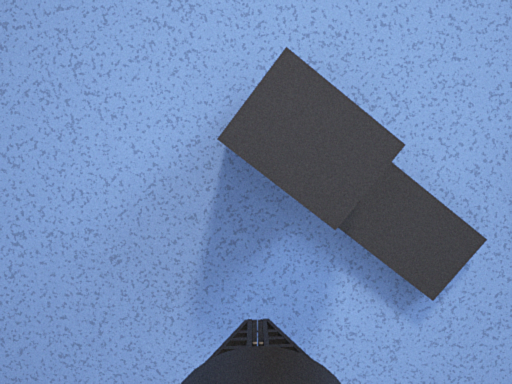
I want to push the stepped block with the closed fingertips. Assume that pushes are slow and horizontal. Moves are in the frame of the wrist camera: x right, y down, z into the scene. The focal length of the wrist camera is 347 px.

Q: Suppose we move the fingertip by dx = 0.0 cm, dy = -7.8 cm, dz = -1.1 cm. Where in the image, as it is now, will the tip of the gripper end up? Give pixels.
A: (257, 150)

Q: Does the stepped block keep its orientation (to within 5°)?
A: No.

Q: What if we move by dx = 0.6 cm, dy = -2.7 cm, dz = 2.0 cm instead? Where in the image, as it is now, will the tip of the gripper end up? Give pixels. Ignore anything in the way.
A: (268, 258)

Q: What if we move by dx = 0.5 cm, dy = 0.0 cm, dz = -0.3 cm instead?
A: (269, 328)

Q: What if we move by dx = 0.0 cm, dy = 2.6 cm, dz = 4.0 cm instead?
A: (257, 343)
